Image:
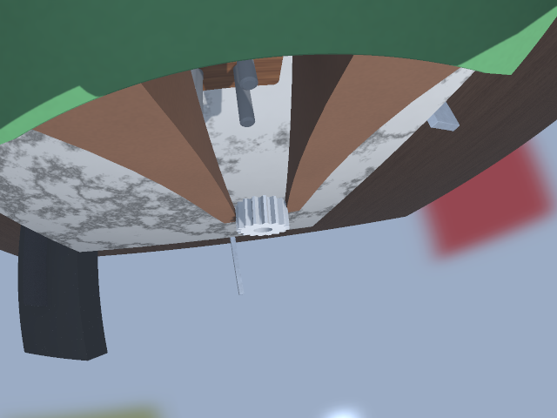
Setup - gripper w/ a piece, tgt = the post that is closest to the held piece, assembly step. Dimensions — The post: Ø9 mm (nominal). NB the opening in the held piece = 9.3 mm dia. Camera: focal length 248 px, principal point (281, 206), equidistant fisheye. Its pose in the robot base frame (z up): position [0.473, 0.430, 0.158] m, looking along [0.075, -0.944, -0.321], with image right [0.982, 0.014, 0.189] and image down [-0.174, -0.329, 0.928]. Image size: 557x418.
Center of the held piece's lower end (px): (261, 204)
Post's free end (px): (247, 123)
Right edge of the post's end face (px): (253, 123)
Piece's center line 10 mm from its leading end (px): (262, 224)
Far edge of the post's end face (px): (248, 127)
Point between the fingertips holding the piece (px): (261, 214)
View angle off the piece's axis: 70.4 deg
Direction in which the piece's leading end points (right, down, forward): [-0.09, -0.94, 0.32]
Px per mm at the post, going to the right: 1.7
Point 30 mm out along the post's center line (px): (255, 168)
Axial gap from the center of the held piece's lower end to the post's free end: 49.3 mm
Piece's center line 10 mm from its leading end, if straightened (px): (264, 223)
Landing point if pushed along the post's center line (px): (248, 127)
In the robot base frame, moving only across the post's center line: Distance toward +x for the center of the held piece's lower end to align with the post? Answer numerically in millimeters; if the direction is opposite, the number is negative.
0.0
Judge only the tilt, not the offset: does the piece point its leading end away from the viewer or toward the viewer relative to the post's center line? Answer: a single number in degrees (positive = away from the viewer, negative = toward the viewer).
-0.3
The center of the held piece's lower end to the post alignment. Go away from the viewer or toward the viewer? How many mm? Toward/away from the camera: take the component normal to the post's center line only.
3.3 mm toward
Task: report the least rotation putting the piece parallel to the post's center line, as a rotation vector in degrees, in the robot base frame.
[0, 6, 0]
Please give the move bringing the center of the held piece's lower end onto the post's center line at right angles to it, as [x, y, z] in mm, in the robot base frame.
[0.0, 3.3, 0.0]
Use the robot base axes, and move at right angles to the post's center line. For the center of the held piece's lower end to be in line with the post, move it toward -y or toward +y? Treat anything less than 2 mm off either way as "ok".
+y
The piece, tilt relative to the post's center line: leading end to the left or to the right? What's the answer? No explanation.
Right
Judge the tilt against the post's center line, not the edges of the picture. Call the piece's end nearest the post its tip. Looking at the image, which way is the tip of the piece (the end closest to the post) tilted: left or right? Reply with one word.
right
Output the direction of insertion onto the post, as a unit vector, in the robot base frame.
[0.00, 0.00, -1.00]
